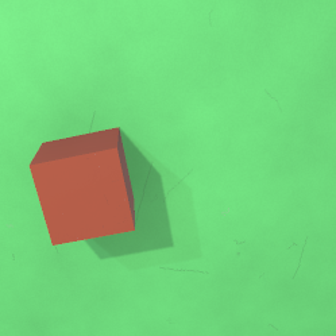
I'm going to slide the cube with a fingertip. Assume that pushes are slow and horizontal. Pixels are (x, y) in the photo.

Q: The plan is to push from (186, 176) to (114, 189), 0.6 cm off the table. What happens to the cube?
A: It slides, and turns clockwise by about 15° (seen from above).
